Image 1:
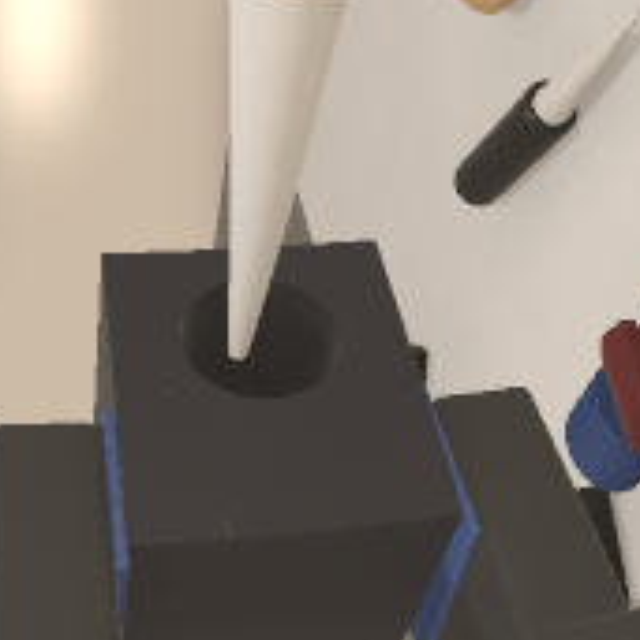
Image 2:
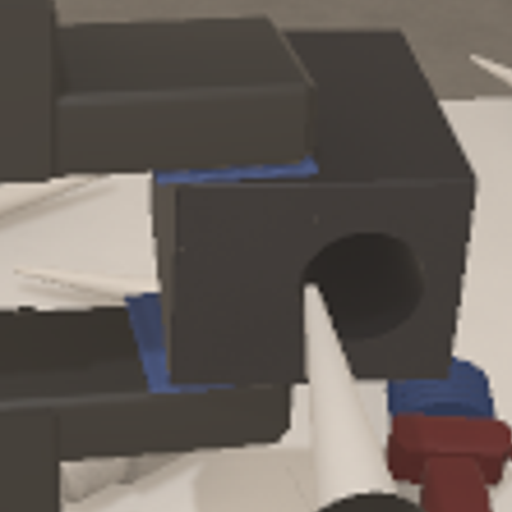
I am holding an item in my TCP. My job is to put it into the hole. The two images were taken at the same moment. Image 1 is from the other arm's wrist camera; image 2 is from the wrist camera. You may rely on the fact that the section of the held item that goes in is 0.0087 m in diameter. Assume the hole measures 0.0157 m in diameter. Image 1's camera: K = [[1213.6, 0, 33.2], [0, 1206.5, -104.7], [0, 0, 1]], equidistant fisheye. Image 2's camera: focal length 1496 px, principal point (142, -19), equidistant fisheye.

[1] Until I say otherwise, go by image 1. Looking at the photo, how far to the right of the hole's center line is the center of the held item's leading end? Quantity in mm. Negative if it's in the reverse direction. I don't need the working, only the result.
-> -1.8
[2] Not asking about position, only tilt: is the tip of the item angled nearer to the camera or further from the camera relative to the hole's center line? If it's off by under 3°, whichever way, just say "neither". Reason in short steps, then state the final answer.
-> If it were straight, the item would be seen about 41° from end-on
It's seen about 39° from end-on
Its tail end leans 41 - 39 = 2° nearer to the camera, so its tip points further from the camera
So: neither
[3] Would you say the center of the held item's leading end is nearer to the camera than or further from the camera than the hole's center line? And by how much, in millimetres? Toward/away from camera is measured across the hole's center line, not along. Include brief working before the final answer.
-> Image 1: tip at (238, 351), hole at (260, 336)
Image 2: tip at (310, 292), hole at (362, 287)
Let g be the gap along the axis, d the offset away from image 1's camera, and s the offset to the right in image 1
s ≈ -1.8 mm
In image 1 it looks -1.7 mm out along the axis: 0.67 g + 0.75 d + 0.01 s = -1.7
In image 2 it looks -5.7 mm across the axis (right is positive): 0.81 d - 0.59 s = -5.7
Solving: g = 6.8 mm, d = -8.3 mm
So: nearer, 8.3 mm
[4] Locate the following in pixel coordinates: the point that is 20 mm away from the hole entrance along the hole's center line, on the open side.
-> (286, 184)
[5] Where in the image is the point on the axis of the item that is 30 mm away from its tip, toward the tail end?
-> (276, 90)
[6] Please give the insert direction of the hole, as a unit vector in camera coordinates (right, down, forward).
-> [0.01, 0.88, 0.47]
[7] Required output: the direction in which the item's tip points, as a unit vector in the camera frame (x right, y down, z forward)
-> [0.02, 0.87, 0.50]
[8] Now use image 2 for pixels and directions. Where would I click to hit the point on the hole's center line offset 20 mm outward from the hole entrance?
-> (393, 385)
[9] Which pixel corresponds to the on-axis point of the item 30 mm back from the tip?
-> (346, 455)
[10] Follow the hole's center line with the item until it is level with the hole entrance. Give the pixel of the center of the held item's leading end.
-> (302, 260)
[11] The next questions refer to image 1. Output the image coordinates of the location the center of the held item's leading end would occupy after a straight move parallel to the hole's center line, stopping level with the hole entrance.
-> (229, 398)
